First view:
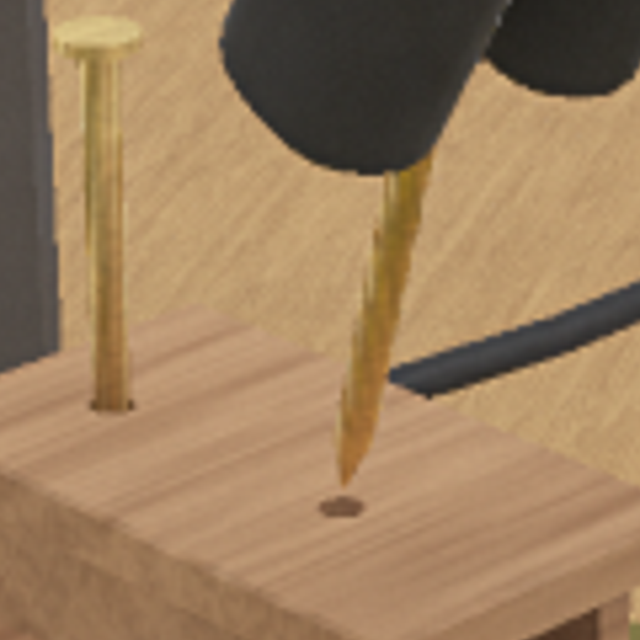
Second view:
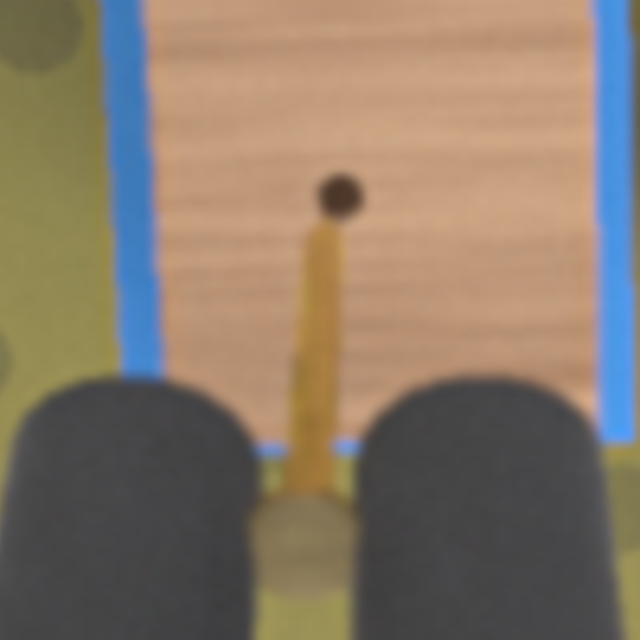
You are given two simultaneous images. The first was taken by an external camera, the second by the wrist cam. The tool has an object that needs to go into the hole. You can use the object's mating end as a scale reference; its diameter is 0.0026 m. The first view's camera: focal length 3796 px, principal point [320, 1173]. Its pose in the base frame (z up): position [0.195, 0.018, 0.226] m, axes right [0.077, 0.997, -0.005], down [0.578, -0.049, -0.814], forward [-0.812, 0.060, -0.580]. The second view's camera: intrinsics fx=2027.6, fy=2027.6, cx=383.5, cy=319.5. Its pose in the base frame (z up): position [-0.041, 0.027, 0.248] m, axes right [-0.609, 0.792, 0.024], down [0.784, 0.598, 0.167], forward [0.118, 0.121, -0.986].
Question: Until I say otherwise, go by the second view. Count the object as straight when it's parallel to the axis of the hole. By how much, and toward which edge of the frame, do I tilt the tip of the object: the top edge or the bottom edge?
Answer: 16° toward the bottom edge
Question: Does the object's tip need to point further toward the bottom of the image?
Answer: Yes
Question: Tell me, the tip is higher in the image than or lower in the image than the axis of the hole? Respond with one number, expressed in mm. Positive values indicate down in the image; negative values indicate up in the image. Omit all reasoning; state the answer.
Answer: 1
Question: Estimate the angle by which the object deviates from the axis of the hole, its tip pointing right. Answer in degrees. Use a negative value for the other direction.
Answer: 1
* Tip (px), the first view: [343, 486]
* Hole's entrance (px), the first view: [342, 507]
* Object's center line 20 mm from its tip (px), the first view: [397, 224]
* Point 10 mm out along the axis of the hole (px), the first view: [341, 362]
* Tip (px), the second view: [325, 219]
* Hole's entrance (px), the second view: [340, 197]
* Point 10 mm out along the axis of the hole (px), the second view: [341, 216]
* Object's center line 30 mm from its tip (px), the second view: [310, 451]
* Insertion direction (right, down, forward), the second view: [-0.02, -0.17, 0.99]
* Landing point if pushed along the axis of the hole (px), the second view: [326, 215]
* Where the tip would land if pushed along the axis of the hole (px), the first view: [343, 517]
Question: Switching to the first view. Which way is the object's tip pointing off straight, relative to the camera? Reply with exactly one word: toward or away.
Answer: away
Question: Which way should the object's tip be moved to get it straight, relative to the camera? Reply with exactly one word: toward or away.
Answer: toward
